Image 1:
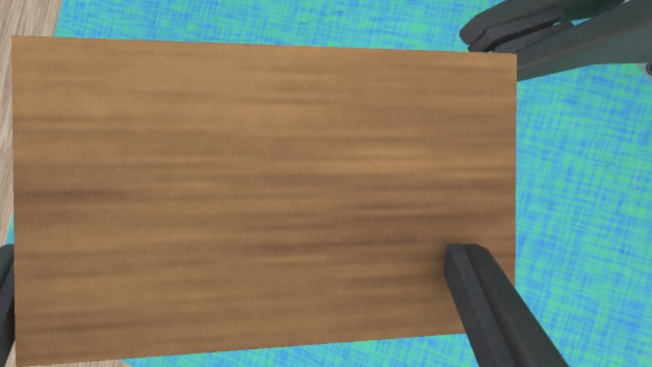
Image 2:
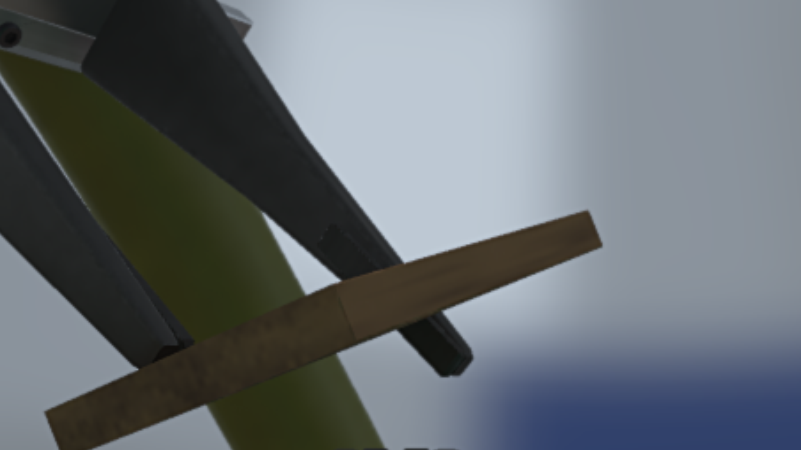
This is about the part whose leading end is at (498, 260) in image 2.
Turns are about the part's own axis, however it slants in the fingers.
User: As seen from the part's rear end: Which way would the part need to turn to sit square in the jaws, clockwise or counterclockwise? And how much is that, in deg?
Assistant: counterclockwise, 14°

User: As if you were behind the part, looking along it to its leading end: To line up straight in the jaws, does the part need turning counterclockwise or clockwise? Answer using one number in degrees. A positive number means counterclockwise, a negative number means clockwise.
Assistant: 14
